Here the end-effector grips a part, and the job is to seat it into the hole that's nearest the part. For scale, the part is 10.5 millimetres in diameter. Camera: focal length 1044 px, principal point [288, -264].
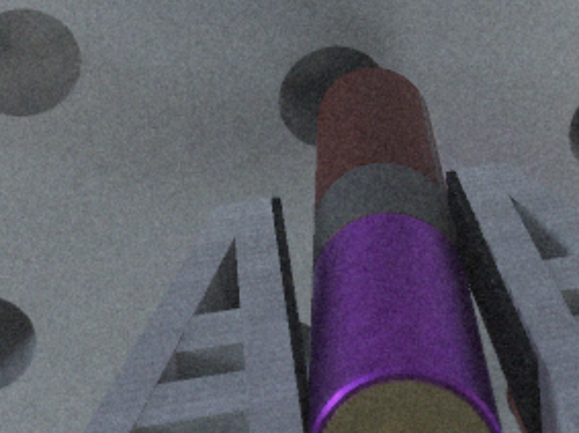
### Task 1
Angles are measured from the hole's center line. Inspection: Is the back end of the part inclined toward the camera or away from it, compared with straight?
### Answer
The back end is inclined 10° toward the camera.
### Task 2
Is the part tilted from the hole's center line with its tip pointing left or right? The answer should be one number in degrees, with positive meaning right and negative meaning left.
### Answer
6
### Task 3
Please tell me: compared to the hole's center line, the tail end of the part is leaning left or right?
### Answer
Left
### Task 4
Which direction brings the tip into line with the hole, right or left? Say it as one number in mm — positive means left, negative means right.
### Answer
3
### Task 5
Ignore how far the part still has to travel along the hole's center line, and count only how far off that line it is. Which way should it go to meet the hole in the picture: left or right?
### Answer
Left
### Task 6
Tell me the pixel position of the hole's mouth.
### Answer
[333, 97]
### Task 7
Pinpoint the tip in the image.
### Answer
[373, 120]
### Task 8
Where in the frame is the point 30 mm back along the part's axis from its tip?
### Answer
[391, 310]
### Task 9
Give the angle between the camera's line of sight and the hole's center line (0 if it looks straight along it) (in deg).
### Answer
31°
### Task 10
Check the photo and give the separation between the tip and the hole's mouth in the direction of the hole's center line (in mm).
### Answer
5 mm
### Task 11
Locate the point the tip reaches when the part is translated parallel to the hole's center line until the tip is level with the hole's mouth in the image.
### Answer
[363, 93]
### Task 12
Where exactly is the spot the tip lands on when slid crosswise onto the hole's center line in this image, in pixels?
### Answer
[342, 125]
